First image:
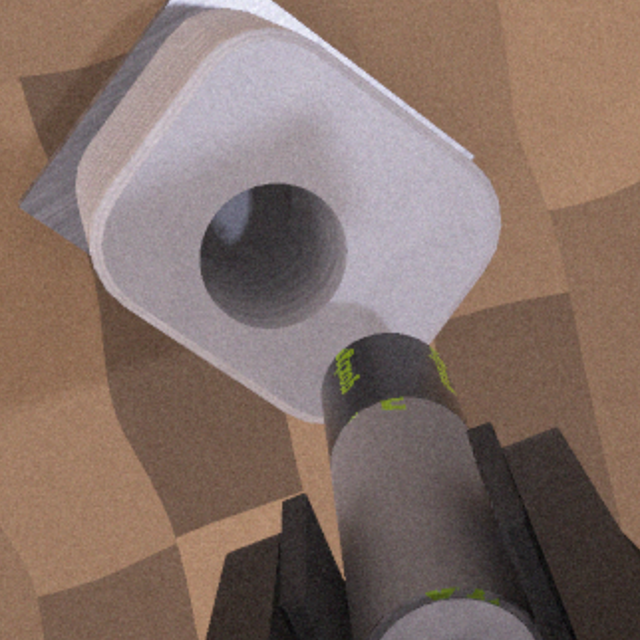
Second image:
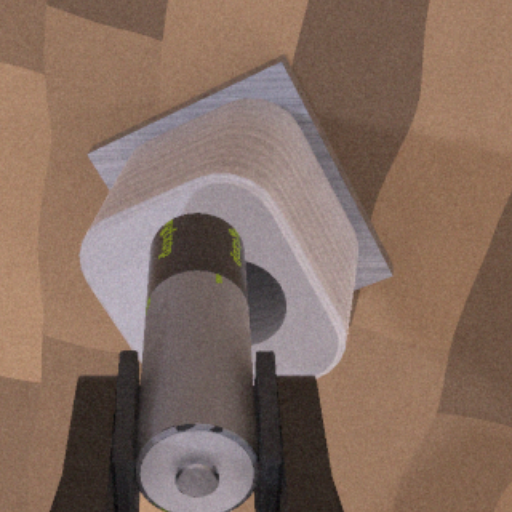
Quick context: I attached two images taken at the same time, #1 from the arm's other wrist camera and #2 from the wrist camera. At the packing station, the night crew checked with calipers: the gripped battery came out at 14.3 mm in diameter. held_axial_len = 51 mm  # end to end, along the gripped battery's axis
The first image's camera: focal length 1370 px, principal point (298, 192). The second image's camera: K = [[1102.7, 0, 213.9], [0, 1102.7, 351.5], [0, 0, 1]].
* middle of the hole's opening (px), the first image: (274, 256)
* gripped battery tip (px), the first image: (386, 392)
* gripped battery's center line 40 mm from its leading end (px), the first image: (436, 599)
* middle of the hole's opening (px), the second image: (235, 303)
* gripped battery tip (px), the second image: (197, 254)
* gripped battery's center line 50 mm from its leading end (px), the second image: (197, 475)
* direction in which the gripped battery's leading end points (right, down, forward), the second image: [-0.01, -0.57, 0.82]
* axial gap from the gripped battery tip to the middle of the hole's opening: 11.7 mm
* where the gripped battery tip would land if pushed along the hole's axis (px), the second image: (210, 217)
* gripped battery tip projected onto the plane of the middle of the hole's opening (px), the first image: (359, 358)
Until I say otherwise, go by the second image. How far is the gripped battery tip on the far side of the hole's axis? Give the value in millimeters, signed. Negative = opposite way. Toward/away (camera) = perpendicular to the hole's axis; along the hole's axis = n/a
-14.0
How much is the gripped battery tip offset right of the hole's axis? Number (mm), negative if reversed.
-8.3
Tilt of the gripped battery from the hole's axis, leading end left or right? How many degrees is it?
left, 10°
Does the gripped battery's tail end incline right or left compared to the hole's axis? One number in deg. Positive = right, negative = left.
+10
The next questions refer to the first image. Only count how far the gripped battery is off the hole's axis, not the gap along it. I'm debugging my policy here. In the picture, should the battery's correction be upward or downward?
Upward
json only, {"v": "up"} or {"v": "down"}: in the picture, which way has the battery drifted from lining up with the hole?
{"v": "down"}
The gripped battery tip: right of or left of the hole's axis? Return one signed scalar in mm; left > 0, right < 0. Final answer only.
-10.1
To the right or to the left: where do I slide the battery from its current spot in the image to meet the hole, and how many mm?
To the left, 10.1 mm
